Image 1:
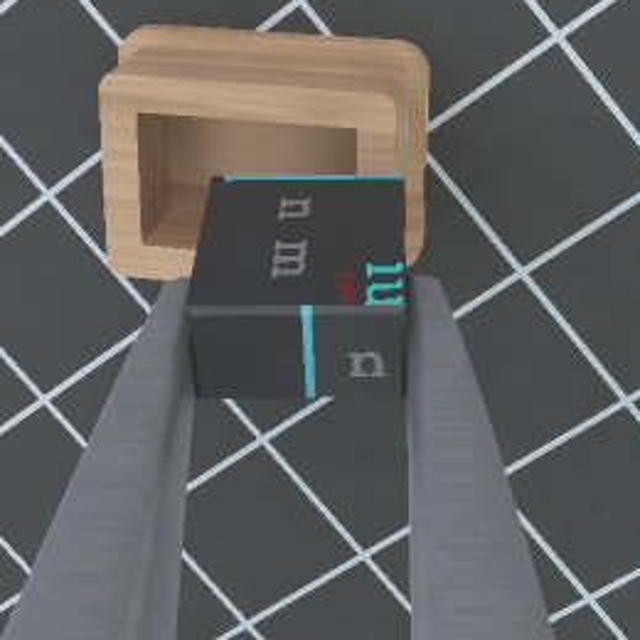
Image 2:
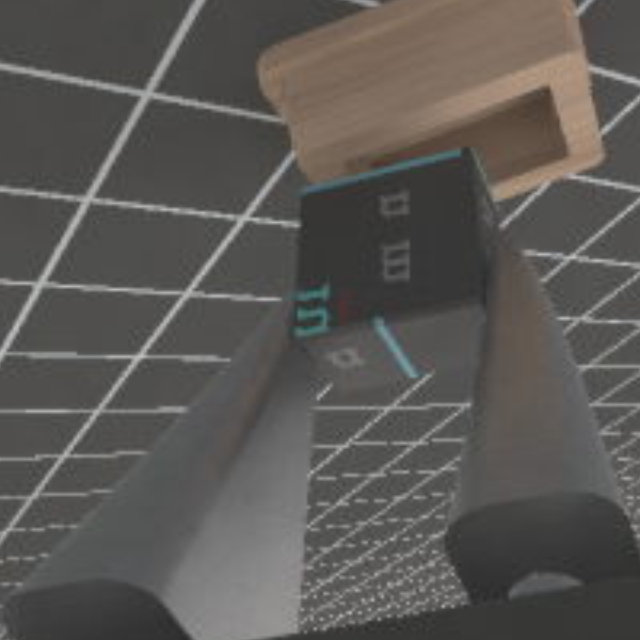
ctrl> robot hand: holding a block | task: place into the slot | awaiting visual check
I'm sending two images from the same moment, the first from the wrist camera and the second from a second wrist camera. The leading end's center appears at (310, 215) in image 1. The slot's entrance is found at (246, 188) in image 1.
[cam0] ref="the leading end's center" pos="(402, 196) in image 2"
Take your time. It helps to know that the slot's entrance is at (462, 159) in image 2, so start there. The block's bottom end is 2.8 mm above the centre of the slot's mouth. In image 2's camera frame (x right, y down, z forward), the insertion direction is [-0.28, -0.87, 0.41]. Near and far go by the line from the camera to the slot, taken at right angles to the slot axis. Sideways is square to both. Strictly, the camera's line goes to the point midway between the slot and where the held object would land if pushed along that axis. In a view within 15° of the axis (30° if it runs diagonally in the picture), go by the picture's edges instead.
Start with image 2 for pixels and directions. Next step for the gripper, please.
Swing the block's back end 10 degrees right and 12 degrees to the far side, pivoting on its leading end. Shift the block 8 mm right. Then push it straight in.
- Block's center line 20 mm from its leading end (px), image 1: (299, 344)
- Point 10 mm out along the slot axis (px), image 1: (221, 226)
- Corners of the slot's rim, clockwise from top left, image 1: (136, 112), (357, 128), (354, 264), (141, 245)
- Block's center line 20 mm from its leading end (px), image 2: (406, 337)
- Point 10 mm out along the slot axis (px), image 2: (485, 229)
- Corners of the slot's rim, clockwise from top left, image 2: (341, 162), (549, 84), (570, 156), (386, 225)
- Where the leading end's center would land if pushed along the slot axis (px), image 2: (397, 177)
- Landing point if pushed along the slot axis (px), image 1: (315, 205)
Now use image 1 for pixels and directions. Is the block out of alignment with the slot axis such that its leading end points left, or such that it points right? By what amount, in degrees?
Left, 14 degrees
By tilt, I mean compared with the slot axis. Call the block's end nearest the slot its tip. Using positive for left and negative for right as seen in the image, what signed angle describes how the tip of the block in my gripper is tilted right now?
14°
